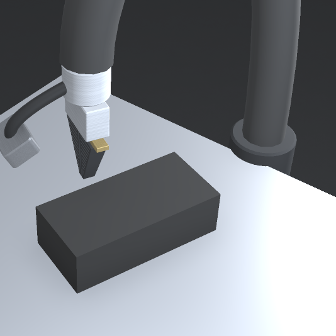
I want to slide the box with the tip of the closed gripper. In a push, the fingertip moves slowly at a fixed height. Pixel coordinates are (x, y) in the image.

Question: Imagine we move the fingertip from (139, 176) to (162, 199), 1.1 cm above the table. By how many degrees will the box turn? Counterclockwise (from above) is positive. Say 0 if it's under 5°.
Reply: -22
